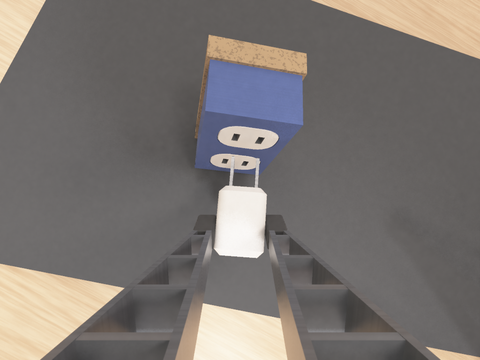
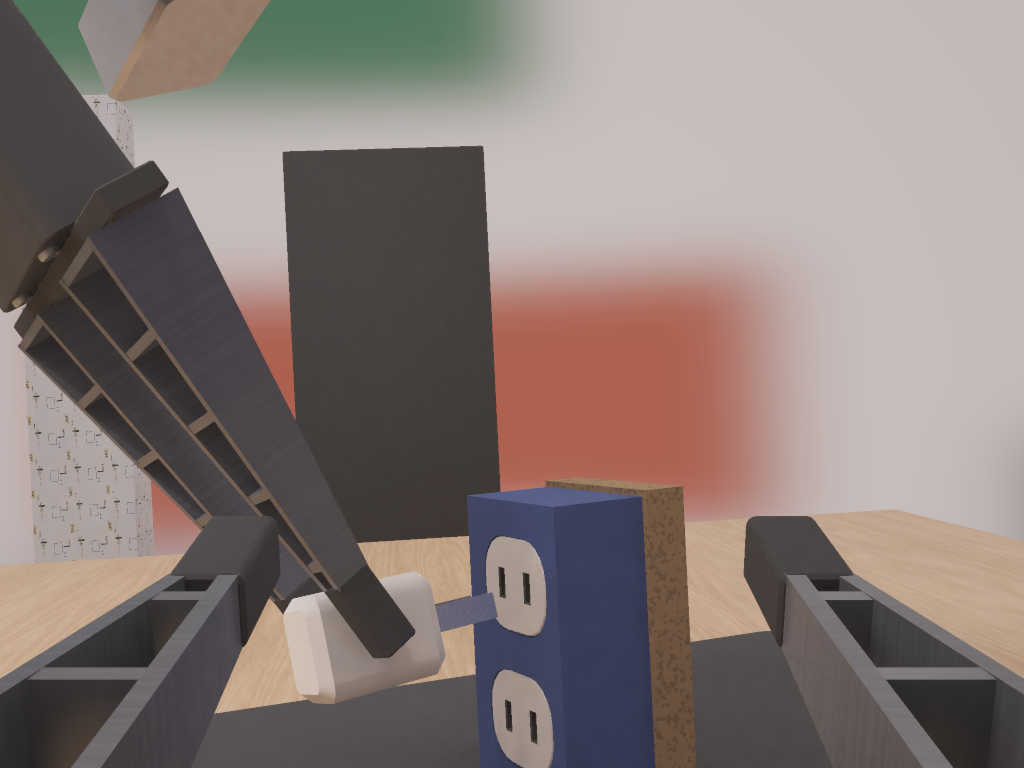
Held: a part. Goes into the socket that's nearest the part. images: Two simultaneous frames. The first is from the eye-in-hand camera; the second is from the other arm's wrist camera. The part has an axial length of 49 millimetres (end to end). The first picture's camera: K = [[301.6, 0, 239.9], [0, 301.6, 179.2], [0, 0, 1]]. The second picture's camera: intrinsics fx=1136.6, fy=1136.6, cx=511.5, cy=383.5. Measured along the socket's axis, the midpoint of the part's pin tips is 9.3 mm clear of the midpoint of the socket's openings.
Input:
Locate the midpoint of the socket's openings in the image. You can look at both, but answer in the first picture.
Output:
[247, 139]
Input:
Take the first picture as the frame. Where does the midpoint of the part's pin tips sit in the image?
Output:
[245, 158]
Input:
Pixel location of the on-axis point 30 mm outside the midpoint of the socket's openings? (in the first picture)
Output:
[245, 195]
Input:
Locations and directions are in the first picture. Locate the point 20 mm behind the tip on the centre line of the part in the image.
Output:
[242, 196]
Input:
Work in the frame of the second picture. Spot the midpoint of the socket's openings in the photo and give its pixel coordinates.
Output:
[514, 585]
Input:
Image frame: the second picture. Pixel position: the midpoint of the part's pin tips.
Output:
[483, 606]
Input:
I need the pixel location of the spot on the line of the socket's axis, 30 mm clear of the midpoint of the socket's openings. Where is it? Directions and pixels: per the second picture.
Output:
[409, 601]
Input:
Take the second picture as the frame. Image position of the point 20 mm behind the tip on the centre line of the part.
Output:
[413, 624]
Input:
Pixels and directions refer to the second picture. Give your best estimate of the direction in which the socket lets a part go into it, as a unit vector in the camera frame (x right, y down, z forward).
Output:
[0.86, -0.04, 0.50]
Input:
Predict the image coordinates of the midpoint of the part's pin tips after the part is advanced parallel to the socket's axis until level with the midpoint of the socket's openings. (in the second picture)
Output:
[515, 600]
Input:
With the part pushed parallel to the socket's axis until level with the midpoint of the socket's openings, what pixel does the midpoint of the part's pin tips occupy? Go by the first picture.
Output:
[246, 142]
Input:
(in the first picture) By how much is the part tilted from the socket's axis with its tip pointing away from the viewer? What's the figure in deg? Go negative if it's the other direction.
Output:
-5
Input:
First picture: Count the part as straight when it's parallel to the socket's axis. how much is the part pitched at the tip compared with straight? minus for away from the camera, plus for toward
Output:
+5°
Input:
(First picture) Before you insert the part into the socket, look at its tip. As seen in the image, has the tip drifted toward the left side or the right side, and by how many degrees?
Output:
The right side, 2 degrees
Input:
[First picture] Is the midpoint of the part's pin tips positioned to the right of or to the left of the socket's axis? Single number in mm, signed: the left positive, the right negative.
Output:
0.7
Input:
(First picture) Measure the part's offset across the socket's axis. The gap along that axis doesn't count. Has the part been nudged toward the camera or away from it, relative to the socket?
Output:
Away from it
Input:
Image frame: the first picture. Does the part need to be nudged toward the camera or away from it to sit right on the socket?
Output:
Toward it
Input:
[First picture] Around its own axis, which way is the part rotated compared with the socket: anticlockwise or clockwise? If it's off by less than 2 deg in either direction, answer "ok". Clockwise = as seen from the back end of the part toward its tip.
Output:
Anticlockwise
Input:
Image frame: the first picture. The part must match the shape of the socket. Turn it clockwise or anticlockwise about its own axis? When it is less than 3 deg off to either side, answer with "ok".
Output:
Clockwise
